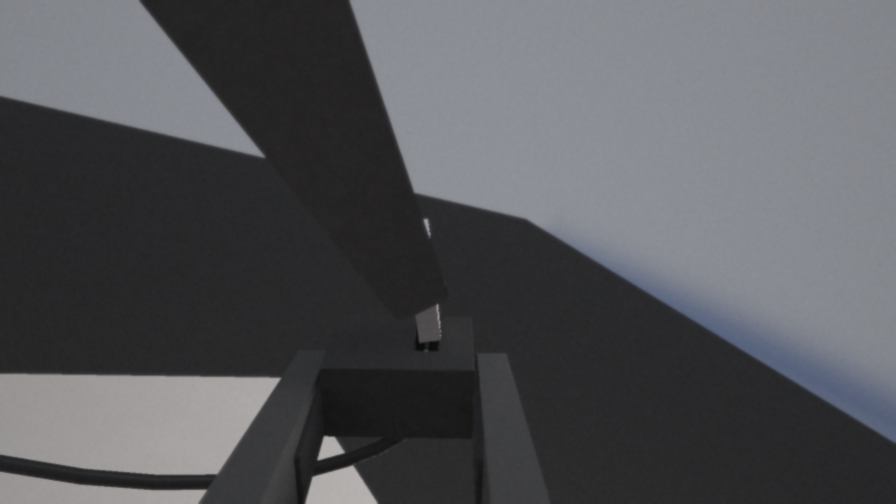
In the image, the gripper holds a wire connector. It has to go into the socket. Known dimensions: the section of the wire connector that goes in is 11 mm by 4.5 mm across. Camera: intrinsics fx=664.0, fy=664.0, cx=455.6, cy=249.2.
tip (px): (429,329)
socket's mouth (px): (426,337)
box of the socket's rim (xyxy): [412, 324, 439, 351]
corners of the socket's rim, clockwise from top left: (416,324), (439,324), (438,351), (412,351)
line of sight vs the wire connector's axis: 62°
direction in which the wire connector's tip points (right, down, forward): [0.10, 0.92, 0.37]
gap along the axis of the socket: 1.1 mm
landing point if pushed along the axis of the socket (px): (429,334)
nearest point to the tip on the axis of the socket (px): (426,333)
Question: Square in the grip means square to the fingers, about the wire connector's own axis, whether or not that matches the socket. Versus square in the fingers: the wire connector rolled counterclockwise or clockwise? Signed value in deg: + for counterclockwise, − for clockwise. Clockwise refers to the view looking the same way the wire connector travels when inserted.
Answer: -5
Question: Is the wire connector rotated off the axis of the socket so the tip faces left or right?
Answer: right
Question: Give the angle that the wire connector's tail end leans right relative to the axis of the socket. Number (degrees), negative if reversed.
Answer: -7
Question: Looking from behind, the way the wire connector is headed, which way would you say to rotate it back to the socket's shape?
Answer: Clockwise.
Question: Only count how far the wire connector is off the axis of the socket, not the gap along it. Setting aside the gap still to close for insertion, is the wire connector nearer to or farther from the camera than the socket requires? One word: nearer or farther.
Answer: farther
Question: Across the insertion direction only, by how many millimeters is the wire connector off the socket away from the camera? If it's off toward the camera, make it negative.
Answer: +1.5 mm
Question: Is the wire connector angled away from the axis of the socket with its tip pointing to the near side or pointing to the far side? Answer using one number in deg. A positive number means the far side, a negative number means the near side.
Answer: 0
